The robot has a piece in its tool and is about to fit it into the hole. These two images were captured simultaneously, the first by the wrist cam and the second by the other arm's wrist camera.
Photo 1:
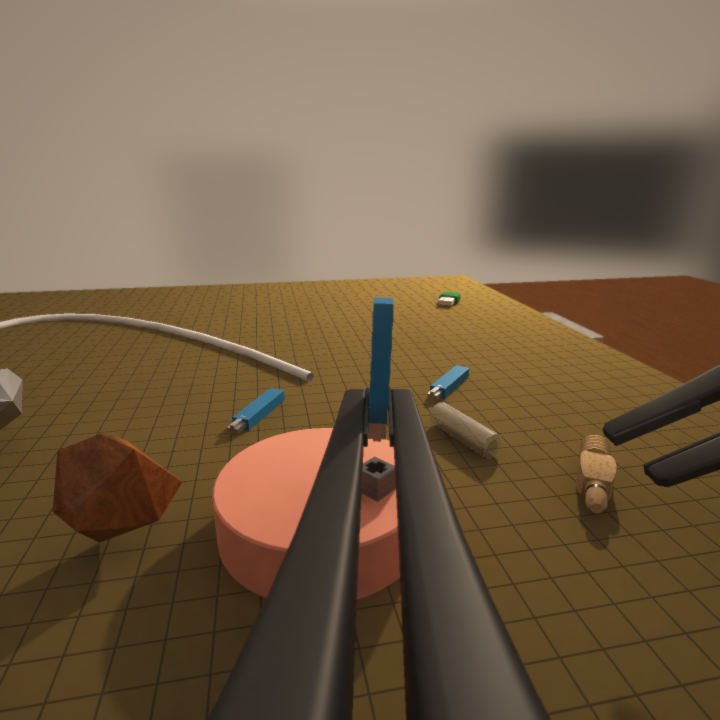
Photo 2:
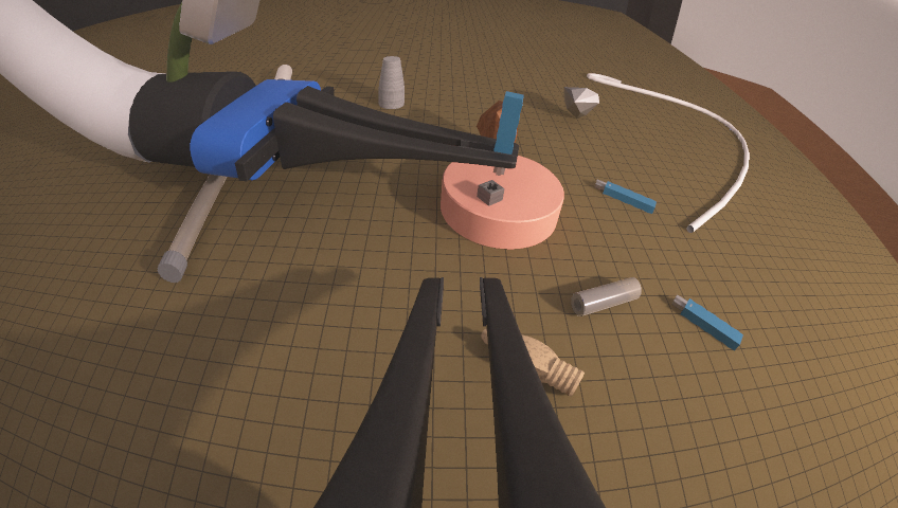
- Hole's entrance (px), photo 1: x=376, y=467
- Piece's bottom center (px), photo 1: x=376, y=437
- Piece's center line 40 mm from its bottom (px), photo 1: x=382, y=313
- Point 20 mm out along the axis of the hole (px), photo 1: x=376, y=410
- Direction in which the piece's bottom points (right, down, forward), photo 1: [-0.03, 0.95, 0.32]
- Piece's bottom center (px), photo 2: x=498, y=172
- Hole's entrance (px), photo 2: x=491, y=186
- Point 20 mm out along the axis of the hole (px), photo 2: x=496, y=153
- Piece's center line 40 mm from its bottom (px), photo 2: x=513, y=102
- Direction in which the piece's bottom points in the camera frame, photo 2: [-0.09, 0.69, 0.72]
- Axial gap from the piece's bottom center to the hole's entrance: 9 mm
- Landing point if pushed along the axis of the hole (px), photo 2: x=496, y=187
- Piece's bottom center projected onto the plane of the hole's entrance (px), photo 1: x=376, y=462
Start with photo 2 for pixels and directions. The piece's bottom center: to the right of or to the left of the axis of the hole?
Right
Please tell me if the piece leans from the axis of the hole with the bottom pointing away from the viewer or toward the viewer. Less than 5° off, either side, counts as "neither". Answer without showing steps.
neither
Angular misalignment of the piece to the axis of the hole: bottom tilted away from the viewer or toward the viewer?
Away
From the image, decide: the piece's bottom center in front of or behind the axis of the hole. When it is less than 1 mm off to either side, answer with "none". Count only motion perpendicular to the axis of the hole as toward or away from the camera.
none
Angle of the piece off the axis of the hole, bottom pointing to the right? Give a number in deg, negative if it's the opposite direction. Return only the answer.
-2
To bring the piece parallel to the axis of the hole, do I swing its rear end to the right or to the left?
Left
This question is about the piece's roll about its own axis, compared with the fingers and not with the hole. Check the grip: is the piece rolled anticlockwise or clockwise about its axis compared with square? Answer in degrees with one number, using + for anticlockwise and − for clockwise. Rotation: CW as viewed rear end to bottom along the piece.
0
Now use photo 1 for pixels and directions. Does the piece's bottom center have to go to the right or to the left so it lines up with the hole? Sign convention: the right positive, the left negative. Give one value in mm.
0
